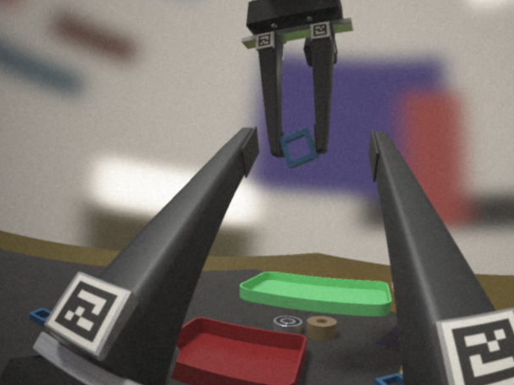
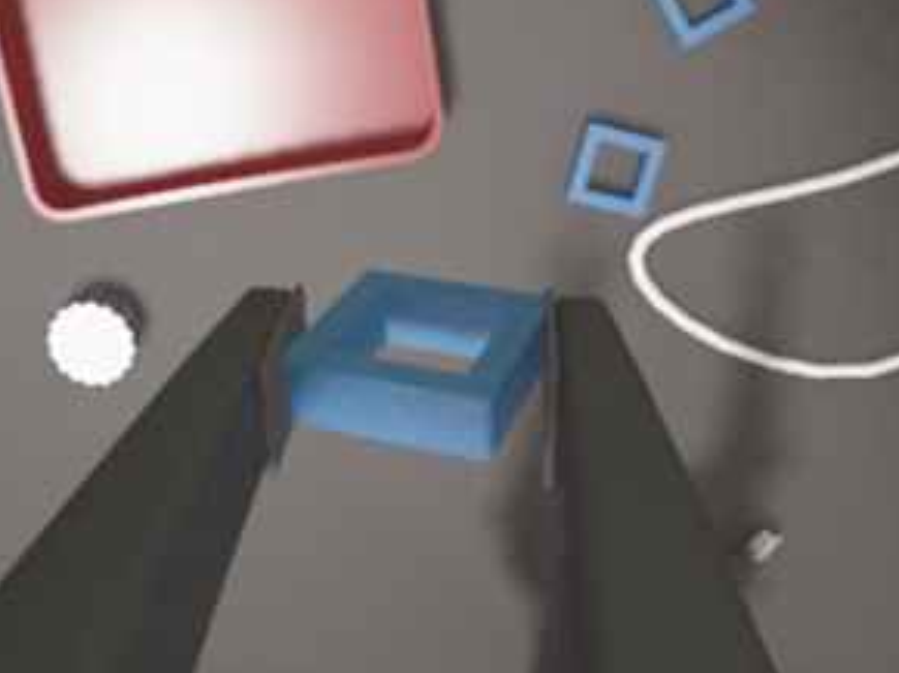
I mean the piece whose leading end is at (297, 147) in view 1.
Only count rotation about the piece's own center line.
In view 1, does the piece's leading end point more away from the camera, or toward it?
toward
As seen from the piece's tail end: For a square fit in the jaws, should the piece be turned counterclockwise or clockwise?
counterclockwise
